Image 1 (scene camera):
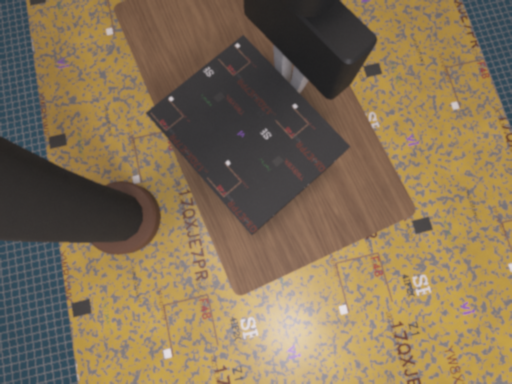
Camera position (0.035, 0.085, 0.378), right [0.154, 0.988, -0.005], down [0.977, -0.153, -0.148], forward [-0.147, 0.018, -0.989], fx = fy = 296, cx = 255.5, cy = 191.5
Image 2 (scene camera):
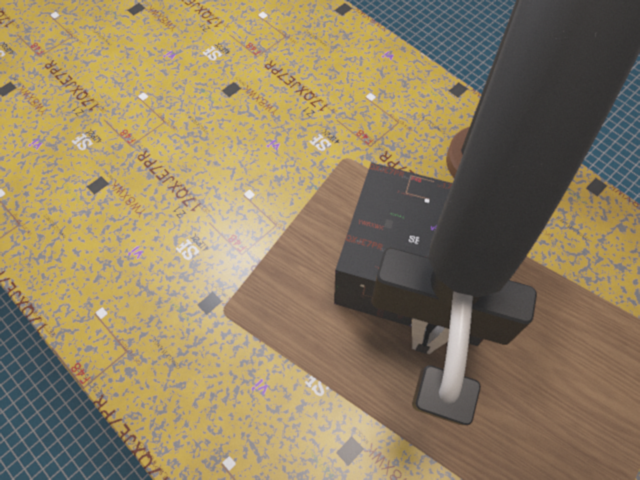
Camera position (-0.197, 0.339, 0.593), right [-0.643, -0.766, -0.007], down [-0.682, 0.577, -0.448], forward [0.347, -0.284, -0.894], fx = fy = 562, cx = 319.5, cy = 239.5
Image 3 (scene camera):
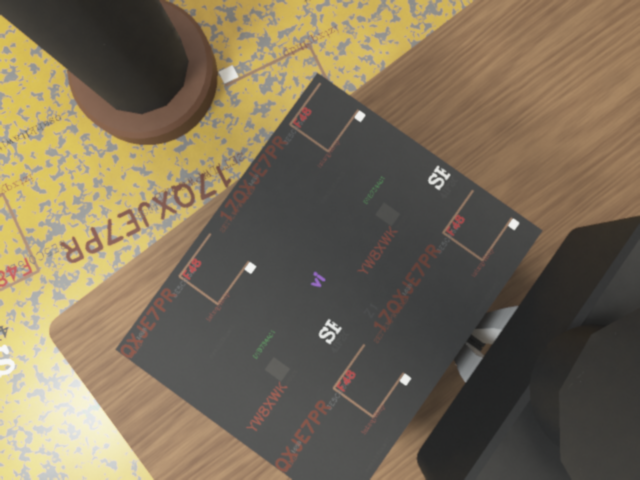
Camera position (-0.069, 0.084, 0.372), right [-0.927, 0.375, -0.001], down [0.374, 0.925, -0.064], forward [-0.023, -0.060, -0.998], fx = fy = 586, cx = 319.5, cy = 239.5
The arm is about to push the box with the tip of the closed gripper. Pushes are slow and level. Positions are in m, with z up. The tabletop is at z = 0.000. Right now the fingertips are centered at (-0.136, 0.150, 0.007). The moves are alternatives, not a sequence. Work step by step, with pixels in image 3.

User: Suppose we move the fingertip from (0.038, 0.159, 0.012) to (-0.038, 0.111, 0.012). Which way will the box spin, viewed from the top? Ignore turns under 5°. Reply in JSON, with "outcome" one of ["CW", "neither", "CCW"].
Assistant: Center of mass: (328, 287)
Path: (203, 459) to (290, 337)
Looking along the push, its line passes 0.001 m left of the center of mass.
That leaves almost no lever to turn it.
Answer: {"outcome": "neither"}

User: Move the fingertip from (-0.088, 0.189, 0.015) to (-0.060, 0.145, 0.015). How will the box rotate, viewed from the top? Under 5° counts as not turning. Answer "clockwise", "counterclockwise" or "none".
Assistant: Center of mass: (328, 287)
Path: (416, 428) to (345, 377)
Looking along the push, its line passes 0.038 m left of the center of mass.
Pushing on the left turns it clockwise.
Answer: clockwise

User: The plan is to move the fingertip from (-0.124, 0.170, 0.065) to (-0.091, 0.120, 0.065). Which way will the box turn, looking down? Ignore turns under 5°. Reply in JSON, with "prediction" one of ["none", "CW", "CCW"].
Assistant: Center of mass: (328, 287)
Path: (481, 390) to (387, 325)
Looking along the push, its line passes 0.001 m right of the center of mass.
That leaves almost no lever to turn it.
Answer: {"prediction": "none"}

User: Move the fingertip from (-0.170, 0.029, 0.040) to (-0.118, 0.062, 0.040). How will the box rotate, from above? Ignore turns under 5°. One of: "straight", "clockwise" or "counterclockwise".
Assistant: Center of mass: (328, 287)
Path: (448, 121) to (386, 207)
Looking along the push, its line passes 0.001 m left of the center of mass.
That leaves almost no lever to turn it.
Answer: straight
